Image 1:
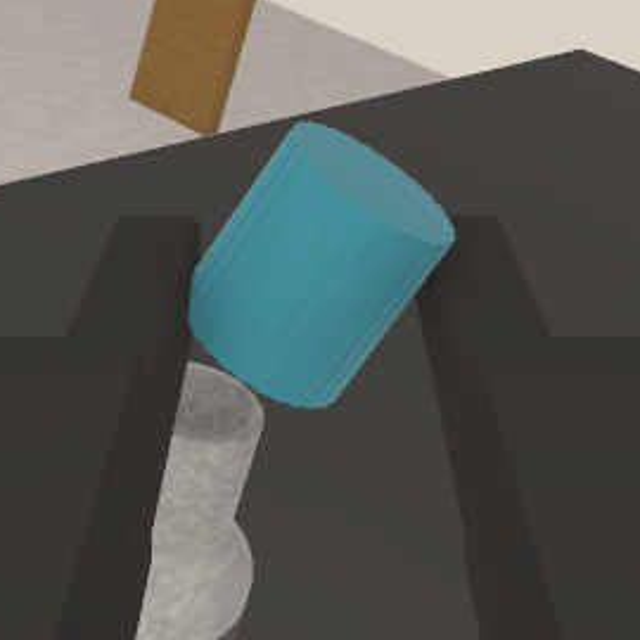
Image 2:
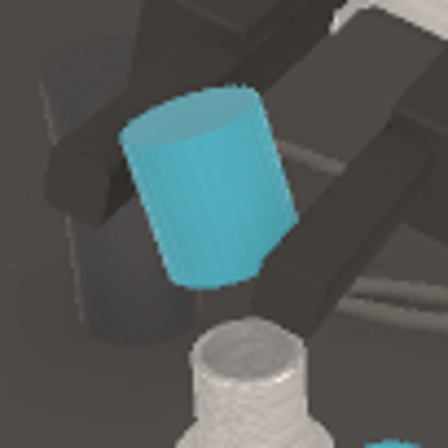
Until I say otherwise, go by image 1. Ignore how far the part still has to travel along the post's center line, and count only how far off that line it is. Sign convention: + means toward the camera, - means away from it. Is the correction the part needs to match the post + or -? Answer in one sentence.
The correction is -.

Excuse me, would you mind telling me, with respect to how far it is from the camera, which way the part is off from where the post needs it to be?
Too near the camera

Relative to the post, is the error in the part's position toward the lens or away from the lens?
Toward the lens

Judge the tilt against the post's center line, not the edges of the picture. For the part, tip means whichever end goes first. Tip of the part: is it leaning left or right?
Left.

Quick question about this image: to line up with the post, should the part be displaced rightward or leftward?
It should be displaced leftward.
